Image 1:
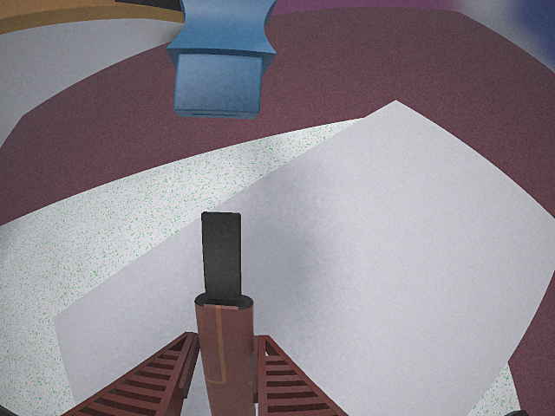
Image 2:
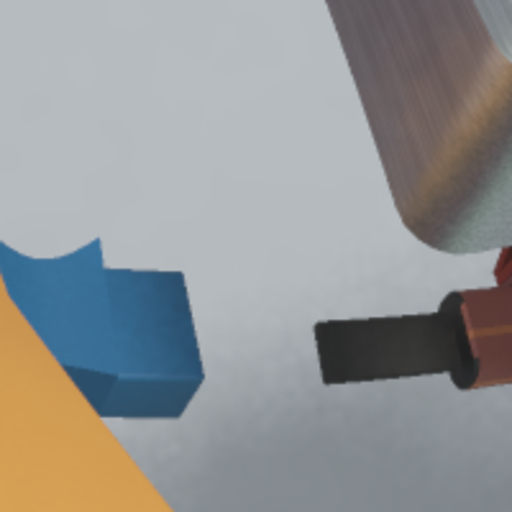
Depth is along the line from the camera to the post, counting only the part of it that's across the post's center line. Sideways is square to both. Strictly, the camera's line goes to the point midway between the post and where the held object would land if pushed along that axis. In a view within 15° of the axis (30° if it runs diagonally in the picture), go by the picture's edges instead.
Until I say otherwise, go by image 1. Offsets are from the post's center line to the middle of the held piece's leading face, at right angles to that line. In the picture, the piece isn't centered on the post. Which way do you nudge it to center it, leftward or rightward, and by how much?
Rightward, 1.3 mm

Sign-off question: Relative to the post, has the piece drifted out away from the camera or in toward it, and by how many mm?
In toward the camera, 5.3 mm

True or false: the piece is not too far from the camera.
True
